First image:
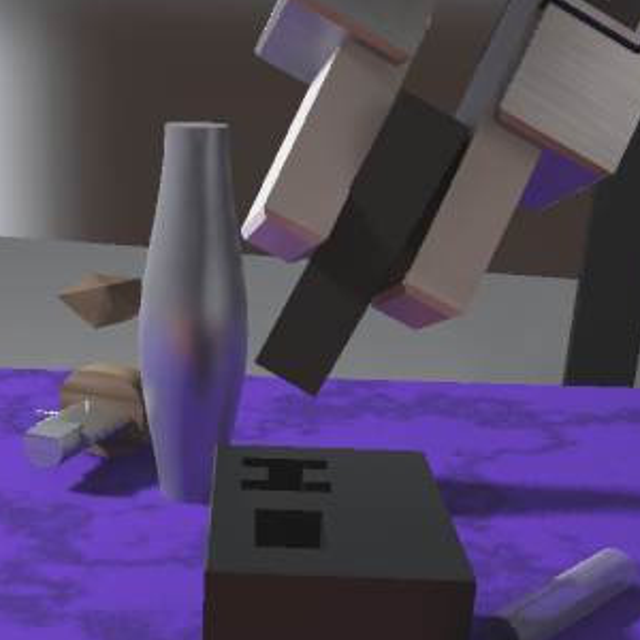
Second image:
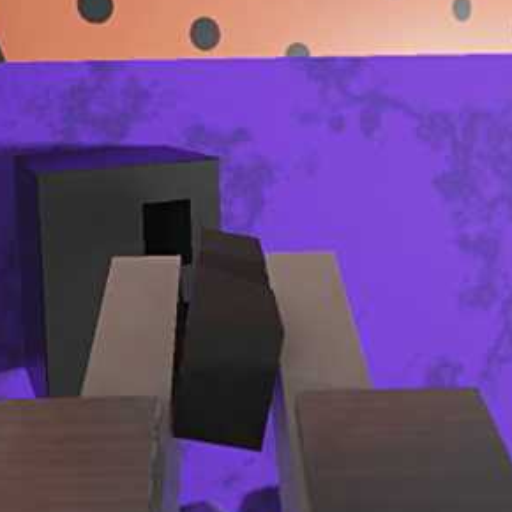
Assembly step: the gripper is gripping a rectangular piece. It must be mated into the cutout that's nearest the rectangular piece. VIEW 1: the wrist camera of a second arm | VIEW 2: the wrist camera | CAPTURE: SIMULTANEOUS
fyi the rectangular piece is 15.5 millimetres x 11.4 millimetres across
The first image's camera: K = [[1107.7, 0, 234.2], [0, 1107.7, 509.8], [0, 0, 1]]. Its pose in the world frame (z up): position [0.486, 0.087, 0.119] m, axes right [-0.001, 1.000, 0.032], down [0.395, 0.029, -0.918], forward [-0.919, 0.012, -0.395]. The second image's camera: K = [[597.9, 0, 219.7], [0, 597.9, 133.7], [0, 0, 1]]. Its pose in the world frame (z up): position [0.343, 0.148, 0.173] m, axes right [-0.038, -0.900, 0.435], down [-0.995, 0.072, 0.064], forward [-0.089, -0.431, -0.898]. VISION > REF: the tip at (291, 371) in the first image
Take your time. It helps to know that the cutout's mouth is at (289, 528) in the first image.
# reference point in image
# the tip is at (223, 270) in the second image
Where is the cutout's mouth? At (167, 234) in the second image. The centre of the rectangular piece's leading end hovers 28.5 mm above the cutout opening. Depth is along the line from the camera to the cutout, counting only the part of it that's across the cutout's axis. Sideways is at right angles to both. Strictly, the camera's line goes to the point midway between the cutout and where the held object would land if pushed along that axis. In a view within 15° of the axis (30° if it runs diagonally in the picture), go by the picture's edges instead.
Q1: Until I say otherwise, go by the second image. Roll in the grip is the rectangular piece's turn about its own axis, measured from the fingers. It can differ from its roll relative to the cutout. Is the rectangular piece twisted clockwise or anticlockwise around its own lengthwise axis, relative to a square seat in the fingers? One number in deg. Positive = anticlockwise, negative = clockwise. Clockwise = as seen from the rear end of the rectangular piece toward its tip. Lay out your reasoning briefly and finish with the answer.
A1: Across its tip, its midline runs from (195, 265) to (251, 275)
Square in the fingers, that would run from (195, 271) to (252, 269)
So it's rolled about 12° clockwise
=> -12
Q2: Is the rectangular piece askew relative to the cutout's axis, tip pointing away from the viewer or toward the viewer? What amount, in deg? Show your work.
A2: Tip at (223, 270)
30 mm back along its center line: (225, 330)
If it were straight, that would be at (308, 321)
The difference has a component of 57.2 px toward the viewer
At about 5.37 px/mm, that's 57.2 / 5.37 = 10.7 mm
Its rear end leans asin(10.7 / 30) = 21° that way, so its tip points away from the viewer
=> 21° away
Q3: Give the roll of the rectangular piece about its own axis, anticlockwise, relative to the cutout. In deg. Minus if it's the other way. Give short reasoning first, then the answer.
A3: Across its tip, its midline runs from (195, 265) to (251, 275)
Matched to the cutout, that would run from (195, 271) to (252, 269)
So it's rolled about 12° clockwise
=> -12
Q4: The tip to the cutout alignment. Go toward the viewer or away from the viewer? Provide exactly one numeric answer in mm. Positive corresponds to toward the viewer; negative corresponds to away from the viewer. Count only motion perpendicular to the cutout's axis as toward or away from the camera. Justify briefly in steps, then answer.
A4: The second image: tip at (223, 270), cutout at (167, 234)
The first image: tip at (291, 371), cutout at (289, 528)
Let g be the gap along the axis, d the offset away from the second image's camera, and s the offset downward in the second image
s ≈ 0.3 mm
In the second image it looks 13.3 mm out along the axis: 0.42 g + 0.91 d = 13.3
In the first image it looks 26.5 mm out along the axis: 0.91 g + 0.22 d + 0.34 s = 26.5
Solving: g = 28.7 mm, d = 1.4 mm
=> +1.4
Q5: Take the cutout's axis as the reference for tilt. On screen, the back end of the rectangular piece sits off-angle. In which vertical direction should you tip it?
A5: Up
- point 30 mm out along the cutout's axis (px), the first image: (298, 364)
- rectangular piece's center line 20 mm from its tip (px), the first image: (350, 265)
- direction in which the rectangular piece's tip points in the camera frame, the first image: [-0.46, 0.81, 0.37]
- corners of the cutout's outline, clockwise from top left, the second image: (142, 203), (190, 198), (192, 263), (144, 271)
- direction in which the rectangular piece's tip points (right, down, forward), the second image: [0.00, -0.07, 1.00]
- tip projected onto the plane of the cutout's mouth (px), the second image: (172, 238)
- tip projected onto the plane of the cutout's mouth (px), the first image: (283, 525)
